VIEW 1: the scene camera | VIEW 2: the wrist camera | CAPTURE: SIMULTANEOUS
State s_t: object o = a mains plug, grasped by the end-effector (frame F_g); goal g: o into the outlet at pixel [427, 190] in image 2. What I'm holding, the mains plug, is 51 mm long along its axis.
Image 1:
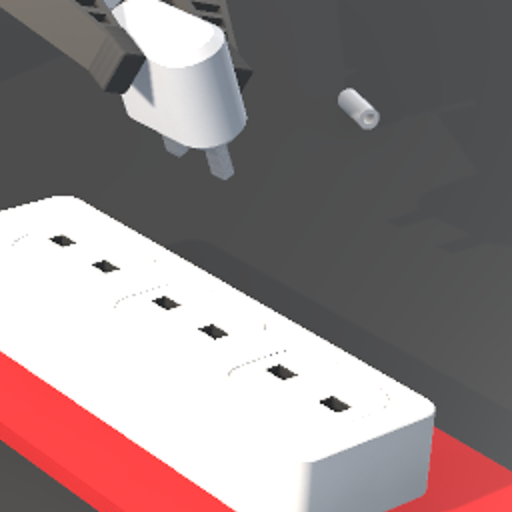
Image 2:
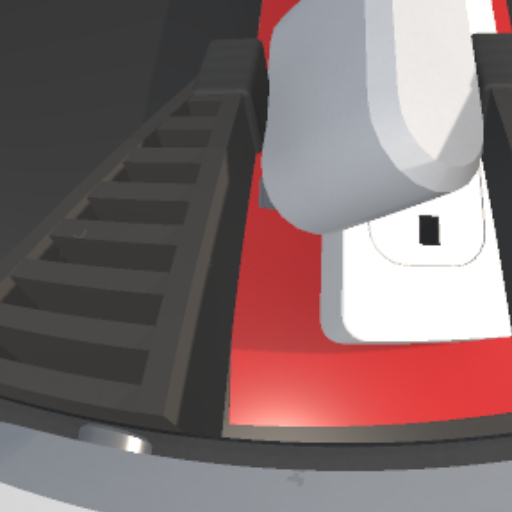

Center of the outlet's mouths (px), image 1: (83,253)
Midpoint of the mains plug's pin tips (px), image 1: (200,163)
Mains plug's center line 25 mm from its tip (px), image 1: (181,97)
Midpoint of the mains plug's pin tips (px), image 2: (269,145)
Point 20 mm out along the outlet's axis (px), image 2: (460,164)
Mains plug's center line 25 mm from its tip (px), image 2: (335,102)
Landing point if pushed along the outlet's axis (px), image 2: (260,174)
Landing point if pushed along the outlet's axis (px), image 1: (198,220)

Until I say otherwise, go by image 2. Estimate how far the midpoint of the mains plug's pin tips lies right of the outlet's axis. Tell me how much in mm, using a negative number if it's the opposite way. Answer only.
-44.4

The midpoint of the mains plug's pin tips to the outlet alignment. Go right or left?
Right

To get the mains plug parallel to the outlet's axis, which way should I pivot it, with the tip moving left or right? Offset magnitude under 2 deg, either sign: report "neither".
Right

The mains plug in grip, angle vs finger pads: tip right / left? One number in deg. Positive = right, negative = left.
-38.0

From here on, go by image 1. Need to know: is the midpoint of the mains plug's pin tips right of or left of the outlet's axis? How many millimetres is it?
35.0 mm right

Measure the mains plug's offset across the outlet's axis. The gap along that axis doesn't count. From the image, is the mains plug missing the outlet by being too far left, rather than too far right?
No
